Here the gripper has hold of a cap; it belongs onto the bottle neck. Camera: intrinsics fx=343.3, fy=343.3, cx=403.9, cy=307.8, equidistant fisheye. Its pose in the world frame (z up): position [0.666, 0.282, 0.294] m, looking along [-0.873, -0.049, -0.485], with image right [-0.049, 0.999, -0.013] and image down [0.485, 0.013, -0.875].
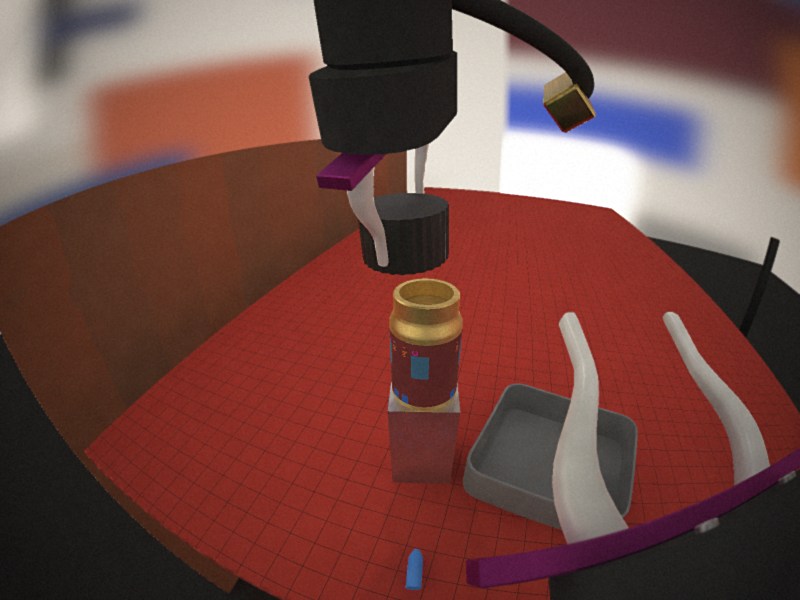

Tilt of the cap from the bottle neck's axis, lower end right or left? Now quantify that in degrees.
2.3 degrees right
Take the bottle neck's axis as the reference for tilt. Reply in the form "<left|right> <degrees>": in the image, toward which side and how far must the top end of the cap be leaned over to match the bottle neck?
right 2.3
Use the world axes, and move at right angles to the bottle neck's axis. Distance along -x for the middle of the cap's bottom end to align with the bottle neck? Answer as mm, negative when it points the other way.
12.5
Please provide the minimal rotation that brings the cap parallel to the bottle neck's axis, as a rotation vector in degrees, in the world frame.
[-2, -6, 0]
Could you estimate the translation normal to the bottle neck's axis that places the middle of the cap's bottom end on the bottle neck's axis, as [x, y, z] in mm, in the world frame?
[-12.5, 13.3, 0.0]
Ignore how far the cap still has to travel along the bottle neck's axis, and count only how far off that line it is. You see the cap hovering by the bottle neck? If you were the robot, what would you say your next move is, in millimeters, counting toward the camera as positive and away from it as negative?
-12.3 mm
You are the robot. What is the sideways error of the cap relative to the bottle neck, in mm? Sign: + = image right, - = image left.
-13.5 mm
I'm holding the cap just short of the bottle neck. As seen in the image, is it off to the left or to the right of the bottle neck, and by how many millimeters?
To the left, 13.5 mm
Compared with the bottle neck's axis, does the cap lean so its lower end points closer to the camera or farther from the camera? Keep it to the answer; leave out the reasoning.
farther
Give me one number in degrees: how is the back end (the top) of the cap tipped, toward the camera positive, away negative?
+5.5°
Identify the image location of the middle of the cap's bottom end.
(405, 254)
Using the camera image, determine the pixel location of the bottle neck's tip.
(426, 291)
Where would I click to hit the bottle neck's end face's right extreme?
(458, 292)
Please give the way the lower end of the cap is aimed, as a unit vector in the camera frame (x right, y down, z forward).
[0.06, 0.82, 0.56]
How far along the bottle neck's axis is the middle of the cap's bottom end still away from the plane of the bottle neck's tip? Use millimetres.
31.5 mm
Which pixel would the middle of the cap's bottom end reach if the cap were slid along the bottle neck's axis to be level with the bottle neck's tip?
(406, 300)
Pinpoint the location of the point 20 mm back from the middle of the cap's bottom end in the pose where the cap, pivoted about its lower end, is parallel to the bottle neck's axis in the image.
(405, 222)
